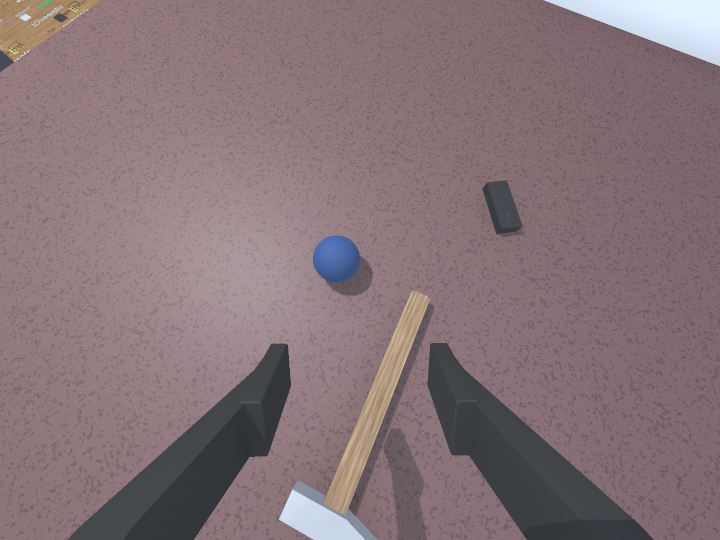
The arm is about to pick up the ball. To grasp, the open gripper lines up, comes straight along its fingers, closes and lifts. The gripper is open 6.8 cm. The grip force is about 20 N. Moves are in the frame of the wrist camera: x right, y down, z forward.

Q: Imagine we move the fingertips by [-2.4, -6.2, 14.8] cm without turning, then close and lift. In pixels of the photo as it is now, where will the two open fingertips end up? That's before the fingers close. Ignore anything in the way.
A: [300, 254] and [369, 254]

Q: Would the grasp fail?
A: No.

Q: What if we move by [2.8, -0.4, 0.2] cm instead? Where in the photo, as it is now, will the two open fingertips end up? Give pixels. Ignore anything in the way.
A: [347, 355] and [483, 355]

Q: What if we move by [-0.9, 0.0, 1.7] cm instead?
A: [280, 355] and [404, 355]
